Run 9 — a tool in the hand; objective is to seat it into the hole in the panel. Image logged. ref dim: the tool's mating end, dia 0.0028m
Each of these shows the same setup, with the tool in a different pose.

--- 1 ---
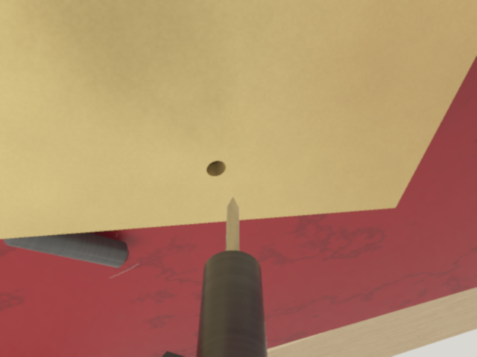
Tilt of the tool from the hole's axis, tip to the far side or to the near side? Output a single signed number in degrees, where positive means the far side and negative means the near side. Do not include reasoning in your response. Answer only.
12
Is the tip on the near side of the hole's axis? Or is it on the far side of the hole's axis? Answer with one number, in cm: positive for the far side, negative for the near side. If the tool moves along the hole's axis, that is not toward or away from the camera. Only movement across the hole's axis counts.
0.1

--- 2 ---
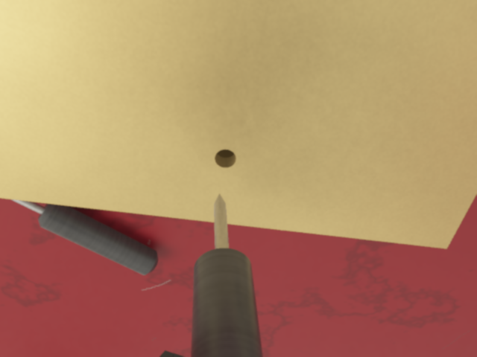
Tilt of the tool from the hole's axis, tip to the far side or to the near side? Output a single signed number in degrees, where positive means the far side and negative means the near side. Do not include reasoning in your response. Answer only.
-1
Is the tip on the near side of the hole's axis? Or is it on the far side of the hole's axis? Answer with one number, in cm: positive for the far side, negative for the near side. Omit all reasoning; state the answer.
0.7

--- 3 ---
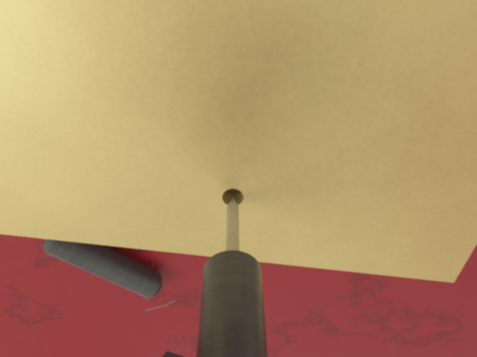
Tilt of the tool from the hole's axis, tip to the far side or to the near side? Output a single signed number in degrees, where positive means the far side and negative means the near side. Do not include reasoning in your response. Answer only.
0
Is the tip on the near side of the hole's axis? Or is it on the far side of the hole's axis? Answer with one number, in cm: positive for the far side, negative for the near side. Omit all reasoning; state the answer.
0.0

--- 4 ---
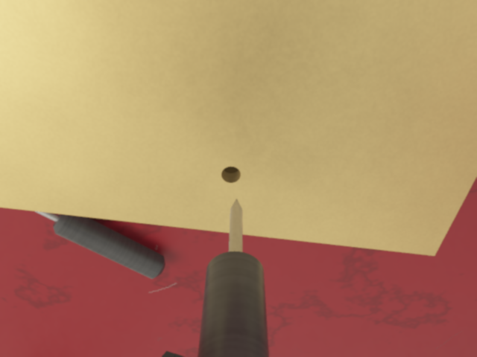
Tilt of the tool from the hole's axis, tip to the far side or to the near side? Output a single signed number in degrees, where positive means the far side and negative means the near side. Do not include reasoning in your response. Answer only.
0
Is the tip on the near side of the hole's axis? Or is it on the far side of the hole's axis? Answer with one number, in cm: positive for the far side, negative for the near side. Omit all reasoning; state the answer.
0.0

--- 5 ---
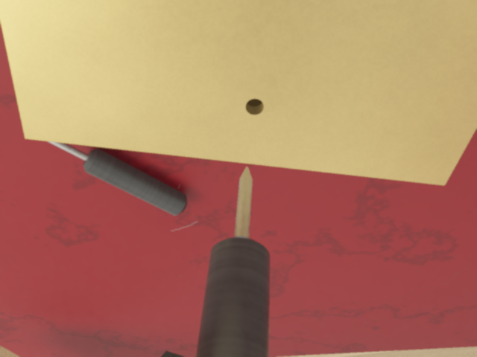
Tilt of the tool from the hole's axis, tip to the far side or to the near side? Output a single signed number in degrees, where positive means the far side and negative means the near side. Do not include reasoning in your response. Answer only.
-5
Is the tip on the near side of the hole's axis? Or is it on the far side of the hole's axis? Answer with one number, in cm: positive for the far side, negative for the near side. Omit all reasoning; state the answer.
-0.1

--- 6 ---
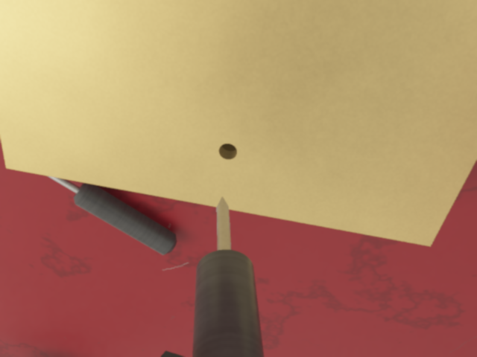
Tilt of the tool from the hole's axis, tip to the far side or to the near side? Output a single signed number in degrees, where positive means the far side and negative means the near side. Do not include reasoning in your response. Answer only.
2
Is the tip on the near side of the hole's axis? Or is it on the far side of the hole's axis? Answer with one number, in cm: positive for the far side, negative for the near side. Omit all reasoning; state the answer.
0.1

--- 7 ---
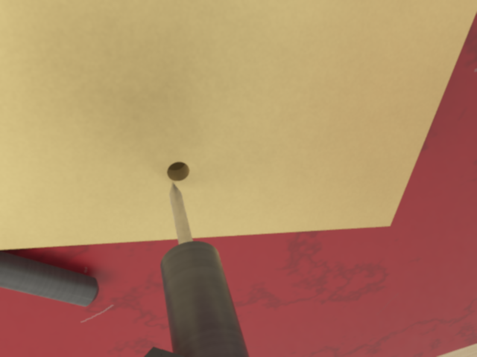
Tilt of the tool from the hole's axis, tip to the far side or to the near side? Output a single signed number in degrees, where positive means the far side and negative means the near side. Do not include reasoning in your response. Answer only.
-4
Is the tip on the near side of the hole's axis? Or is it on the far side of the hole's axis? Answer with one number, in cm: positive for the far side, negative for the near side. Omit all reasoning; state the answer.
0.2

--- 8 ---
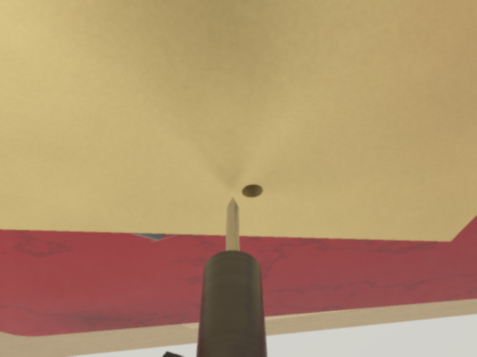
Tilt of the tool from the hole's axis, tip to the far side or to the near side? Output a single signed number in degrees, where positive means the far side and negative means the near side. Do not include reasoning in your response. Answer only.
17
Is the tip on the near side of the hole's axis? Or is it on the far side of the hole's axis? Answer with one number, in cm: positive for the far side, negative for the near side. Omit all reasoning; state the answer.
0.0
